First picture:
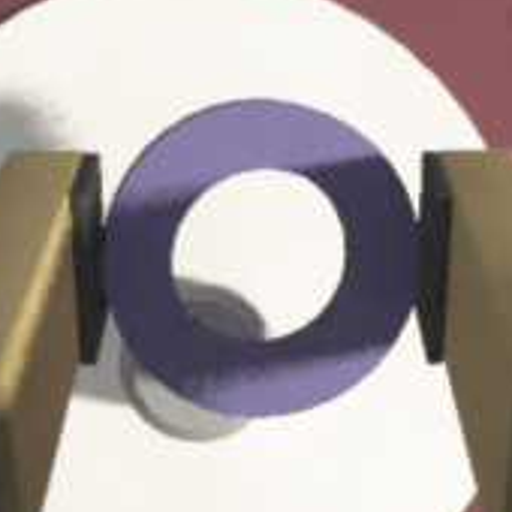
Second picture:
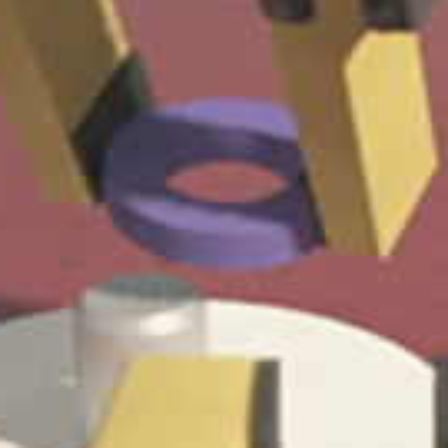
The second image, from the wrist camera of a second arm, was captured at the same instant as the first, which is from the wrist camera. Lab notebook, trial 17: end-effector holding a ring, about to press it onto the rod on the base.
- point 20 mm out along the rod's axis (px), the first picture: (189, 379)
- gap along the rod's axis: 11.6 mm
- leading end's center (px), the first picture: (257, 253)
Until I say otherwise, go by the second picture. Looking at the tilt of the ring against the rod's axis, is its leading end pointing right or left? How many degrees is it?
1.9° left
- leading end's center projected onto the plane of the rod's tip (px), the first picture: (257, 253)
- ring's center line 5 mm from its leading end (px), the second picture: (227, 173)
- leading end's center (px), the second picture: (226, 200)
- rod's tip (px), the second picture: (139, 294)
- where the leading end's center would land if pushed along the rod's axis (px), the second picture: (229, 269)
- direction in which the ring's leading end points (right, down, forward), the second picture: [-0.04, 0.76, 0.65]
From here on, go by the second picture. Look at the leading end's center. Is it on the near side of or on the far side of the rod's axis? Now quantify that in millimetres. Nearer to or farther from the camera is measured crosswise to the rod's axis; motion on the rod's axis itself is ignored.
8.4 mm to the far side
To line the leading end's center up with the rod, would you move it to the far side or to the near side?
near side
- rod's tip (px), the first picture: (197, 365)
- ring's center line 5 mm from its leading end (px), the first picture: (262, 259)
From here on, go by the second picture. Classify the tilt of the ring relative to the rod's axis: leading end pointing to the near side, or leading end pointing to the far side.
far side
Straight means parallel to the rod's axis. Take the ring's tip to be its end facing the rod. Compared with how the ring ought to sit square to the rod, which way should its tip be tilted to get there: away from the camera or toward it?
Toward it
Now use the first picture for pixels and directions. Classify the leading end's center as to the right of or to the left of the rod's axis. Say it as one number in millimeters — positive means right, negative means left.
7.8
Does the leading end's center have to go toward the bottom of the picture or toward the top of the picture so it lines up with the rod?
down
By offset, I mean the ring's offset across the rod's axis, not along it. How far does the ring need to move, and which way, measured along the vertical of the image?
14.6 mm toward the bottom
